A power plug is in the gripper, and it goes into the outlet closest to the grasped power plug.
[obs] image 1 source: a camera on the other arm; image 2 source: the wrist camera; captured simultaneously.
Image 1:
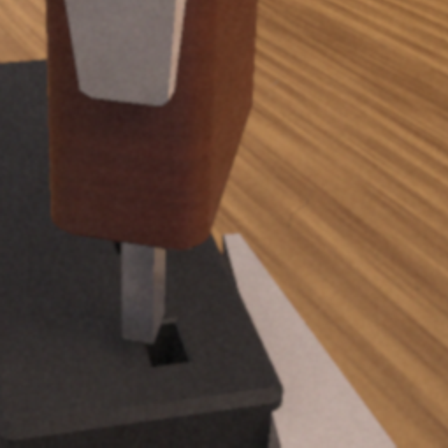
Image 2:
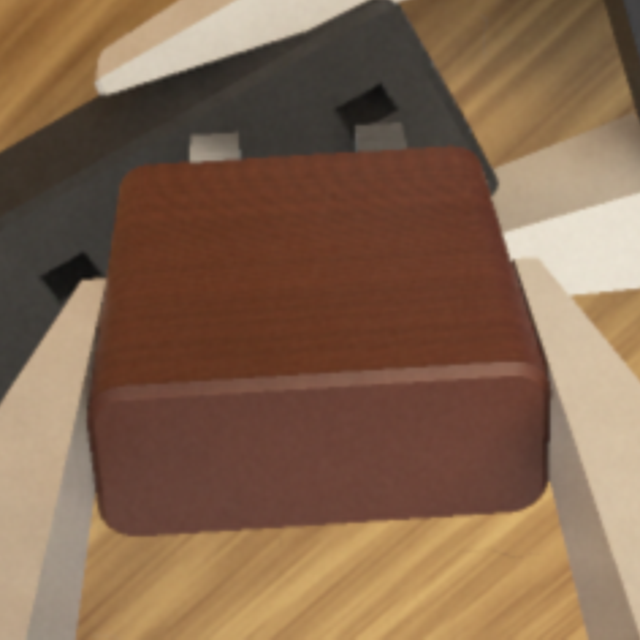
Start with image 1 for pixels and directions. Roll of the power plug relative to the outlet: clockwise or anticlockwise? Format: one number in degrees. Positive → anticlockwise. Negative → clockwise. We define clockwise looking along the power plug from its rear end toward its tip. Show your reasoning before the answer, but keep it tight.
Across its tip, its midline runs from (148, 276) to (176, 281)
Matched to the outlet, that would run from (148, 280) to (176, 277)
So it's rolled about 26° clockwise
Answer: -26

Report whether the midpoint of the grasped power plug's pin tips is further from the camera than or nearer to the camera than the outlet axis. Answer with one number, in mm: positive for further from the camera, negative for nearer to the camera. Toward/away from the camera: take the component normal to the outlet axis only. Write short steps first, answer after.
Image 1: tip at (162, 278), outlet at (145, 284)
Image 2: tip at (296, 140), outlet at (297, 150)
Let g be the gap along the axis, d the offset away from image 1's camera, and s the offset to the right in image 1
s ≈ 2.4 mm
In image 1 it looks 0.8 mm out along the axis: 0.76 g + 0.65 d - 0.01 s = 0.8
In image 2 it looks 0.3 mm across the axis (right is positive): -1.0 d - 0.03 s = 0.3
Solving: g = 1.4 mm, d = -0.4 mm
Answer: -0.4

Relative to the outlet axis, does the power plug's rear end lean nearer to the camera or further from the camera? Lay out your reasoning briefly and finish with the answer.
If it were straight, the power plug would be seen about 50° from end-on
It's seen about 55° from end-on
Its rear end leans 55 - 50 = 5° further from the camera, so its tip points nearer to the camera
Answer: further

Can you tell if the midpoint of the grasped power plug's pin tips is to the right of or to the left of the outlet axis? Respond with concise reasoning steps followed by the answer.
Tip at (162, 278), outlet at (145, 284)
Gap along the axis ≈ 1.4 mm
Pushed straight in, it lands at (162, 287)
Its miss has a component of 17.1 px to the right
Scale that way ≈ 7.2 px/mm
Offset = 17.1 / 7.2 = 2.4 mm
Answer: right

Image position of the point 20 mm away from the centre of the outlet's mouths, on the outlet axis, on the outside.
(148, 162)

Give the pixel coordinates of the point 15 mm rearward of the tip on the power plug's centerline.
(164, 182)

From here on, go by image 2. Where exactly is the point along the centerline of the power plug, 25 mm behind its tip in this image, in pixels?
(305, 246)

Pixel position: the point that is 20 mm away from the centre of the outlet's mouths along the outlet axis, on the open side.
(317, 227)

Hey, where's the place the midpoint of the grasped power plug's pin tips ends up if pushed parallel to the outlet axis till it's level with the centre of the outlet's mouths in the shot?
(295, 135)
